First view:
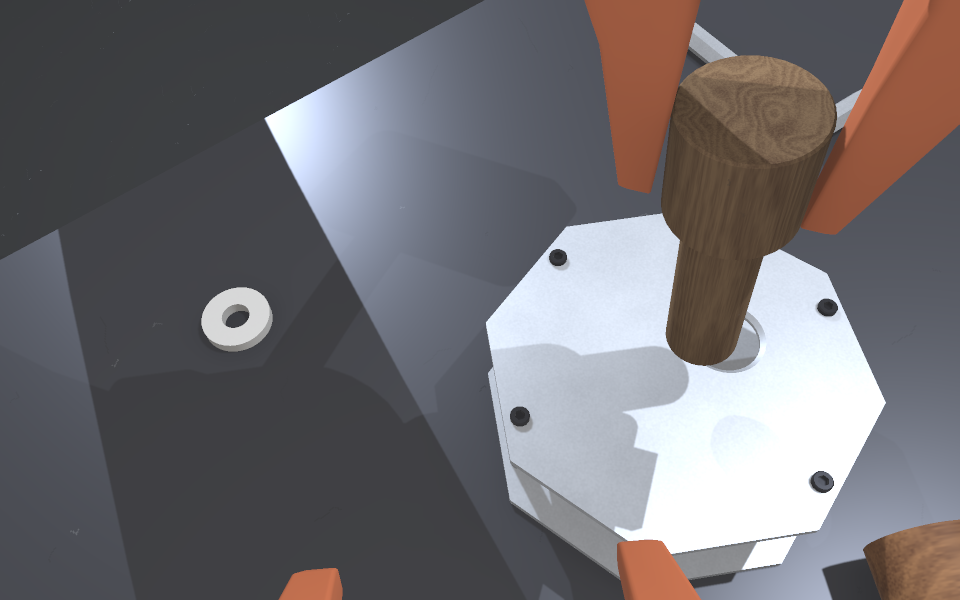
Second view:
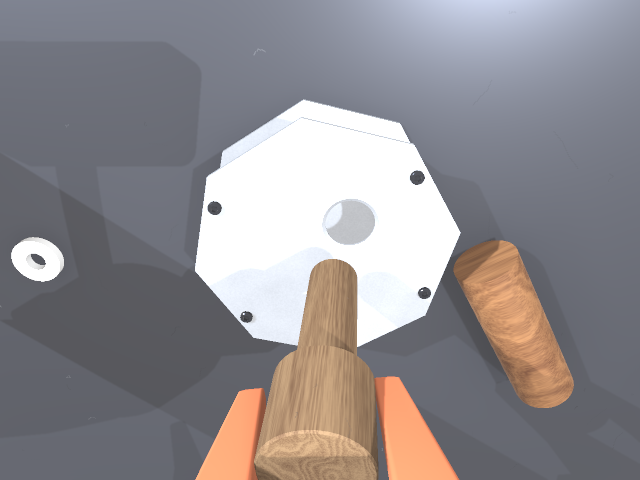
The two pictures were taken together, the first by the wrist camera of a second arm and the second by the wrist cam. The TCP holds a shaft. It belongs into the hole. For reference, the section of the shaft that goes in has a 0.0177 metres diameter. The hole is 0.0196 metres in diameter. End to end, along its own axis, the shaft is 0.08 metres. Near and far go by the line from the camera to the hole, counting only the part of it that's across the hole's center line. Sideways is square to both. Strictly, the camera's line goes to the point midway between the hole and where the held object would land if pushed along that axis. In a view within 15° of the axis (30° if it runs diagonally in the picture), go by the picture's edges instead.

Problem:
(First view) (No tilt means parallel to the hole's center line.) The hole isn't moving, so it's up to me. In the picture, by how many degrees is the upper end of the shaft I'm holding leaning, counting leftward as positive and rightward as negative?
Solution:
5°
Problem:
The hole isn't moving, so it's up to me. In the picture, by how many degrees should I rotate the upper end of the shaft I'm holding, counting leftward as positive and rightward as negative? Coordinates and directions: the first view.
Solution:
-5°
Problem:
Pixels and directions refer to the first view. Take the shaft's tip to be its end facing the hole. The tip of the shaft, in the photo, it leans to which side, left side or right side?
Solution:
right
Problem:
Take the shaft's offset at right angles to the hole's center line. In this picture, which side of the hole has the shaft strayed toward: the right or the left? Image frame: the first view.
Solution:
It has strayed toward the left.
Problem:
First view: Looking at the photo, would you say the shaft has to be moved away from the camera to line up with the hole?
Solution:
Yes
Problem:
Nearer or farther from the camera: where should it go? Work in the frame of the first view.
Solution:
farther
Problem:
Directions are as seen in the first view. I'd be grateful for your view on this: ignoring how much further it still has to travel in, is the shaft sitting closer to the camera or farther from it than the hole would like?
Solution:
closer
